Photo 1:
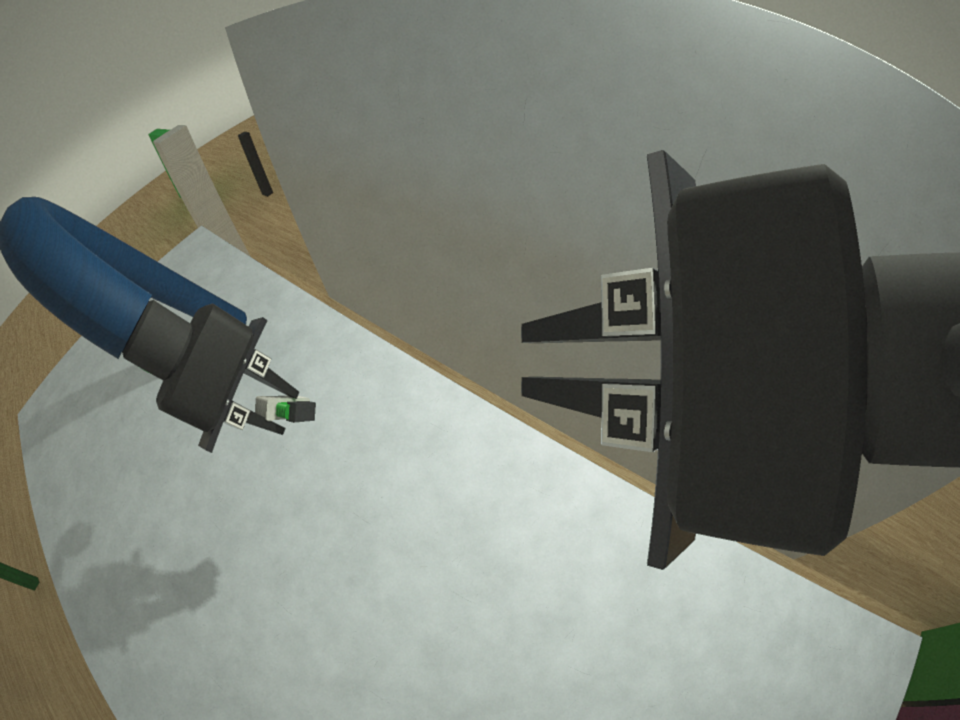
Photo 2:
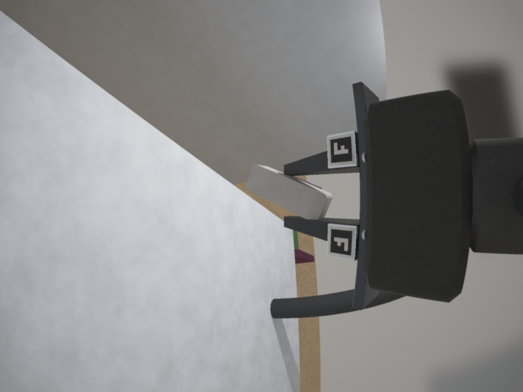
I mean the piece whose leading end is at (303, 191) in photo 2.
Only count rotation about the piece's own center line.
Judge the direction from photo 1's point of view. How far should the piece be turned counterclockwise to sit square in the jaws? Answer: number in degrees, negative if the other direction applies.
-23

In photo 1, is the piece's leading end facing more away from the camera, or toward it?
Toward
